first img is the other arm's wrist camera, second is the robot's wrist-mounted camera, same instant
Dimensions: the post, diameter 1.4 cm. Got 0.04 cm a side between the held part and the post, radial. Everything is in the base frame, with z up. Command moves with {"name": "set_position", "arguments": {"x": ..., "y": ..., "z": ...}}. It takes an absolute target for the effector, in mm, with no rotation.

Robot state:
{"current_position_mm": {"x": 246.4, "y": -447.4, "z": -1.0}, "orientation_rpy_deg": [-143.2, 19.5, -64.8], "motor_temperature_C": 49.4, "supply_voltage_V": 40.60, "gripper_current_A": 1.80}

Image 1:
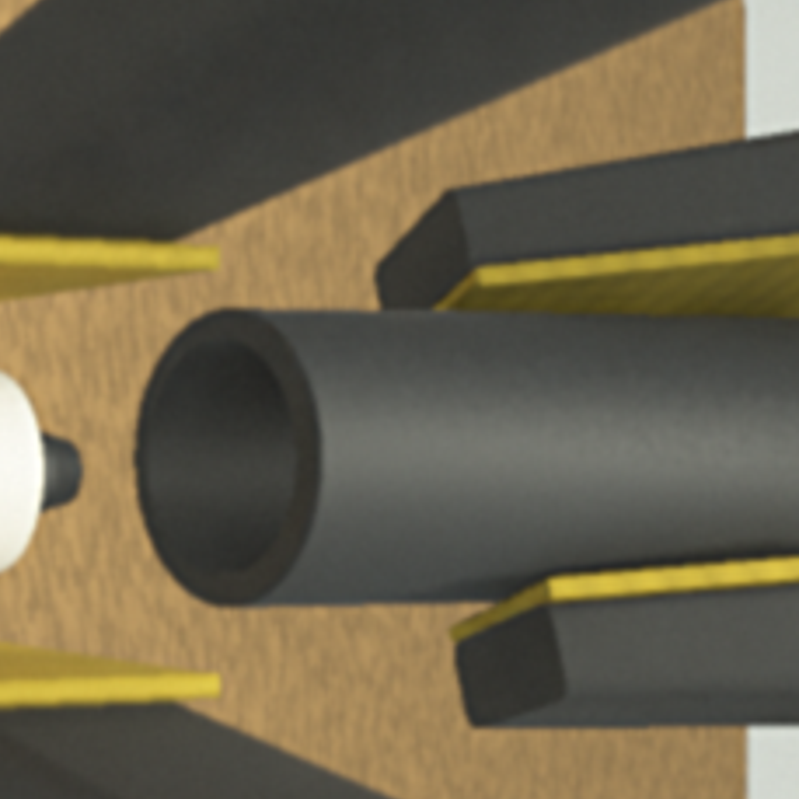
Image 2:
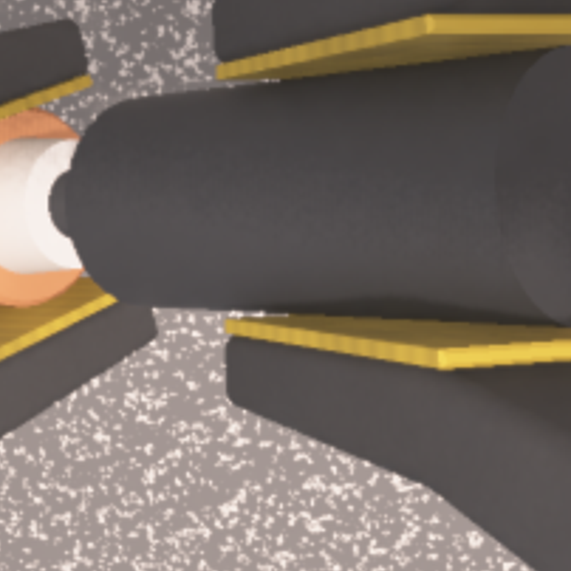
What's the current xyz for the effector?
{"x": 246.4, "y": -447.4, "z": -1.0}
